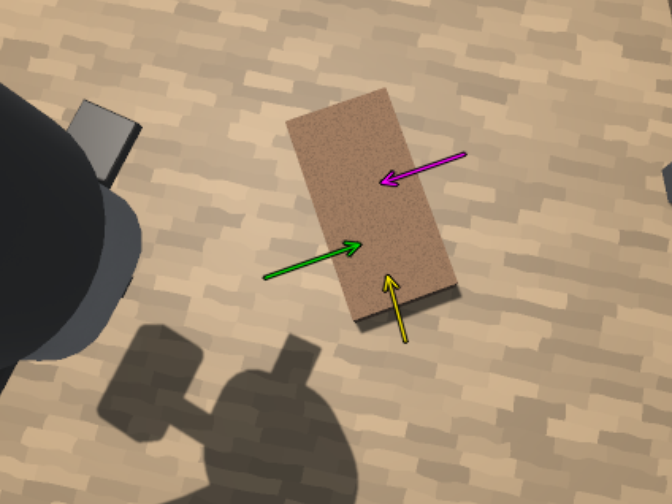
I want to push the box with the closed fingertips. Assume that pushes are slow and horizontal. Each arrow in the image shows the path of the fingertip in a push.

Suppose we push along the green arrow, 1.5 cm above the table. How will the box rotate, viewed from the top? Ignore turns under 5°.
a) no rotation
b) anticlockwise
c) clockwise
b
